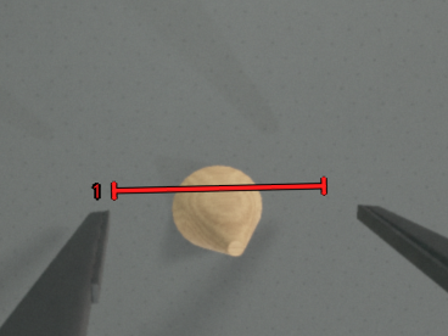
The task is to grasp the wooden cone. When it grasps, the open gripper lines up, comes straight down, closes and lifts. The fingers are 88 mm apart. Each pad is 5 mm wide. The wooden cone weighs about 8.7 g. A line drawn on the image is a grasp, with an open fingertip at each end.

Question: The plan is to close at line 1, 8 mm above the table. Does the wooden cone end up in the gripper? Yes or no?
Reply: No
